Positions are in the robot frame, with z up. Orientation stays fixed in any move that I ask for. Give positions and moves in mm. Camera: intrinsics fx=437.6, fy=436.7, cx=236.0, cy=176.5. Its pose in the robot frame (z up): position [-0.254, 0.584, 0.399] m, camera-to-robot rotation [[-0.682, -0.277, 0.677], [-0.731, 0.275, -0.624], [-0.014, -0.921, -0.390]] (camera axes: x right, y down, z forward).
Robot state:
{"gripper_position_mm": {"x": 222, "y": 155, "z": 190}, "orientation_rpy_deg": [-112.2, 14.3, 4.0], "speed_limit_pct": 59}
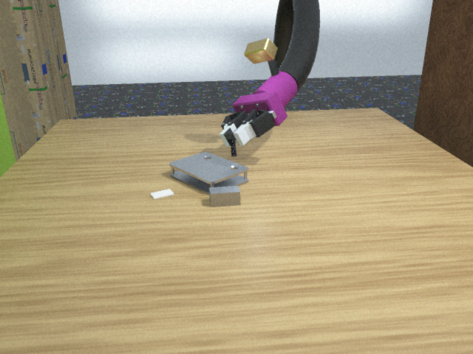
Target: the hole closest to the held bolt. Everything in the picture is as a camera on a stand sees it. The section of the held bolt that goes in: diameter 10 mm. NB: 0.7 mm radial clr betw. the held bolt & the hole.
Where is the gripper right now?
{"x": 222, "y": 155, "z": 190}

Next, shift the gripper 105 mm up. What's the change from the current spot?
{"x": 0, "y": 0, "z": 105}

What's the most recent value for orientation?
[-112.2, 14.3, 4.0]
